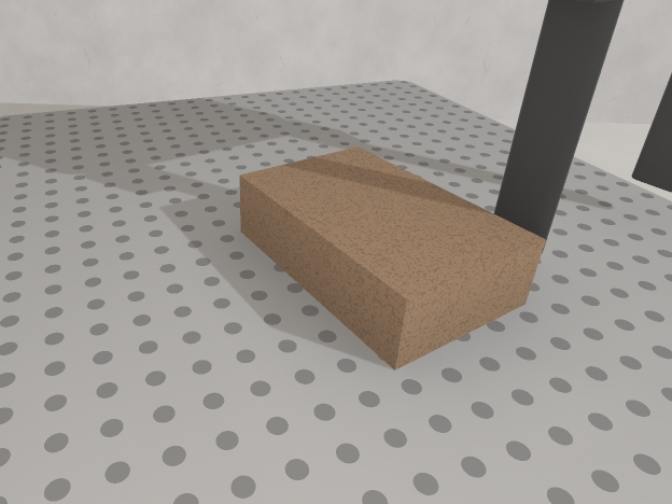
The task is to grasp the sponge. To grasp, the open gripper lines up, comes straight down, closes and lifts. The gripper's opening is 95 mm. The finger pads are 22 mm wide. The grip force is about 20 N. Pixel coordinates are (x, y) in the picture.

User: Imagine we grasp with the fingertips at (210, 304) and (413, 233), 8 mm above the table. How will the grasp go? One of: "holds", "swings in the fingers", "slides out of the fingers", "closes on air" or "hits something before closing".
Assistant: hits something before closing
